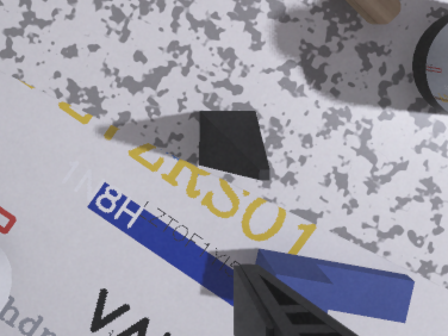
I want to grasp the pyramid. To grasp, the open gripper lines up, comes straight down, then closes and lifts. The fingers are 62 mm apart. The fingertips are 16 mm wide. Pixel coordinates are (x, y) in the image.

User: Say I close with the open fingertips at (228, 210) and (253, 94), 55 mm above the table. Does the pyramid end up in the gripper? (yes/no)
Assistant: yes
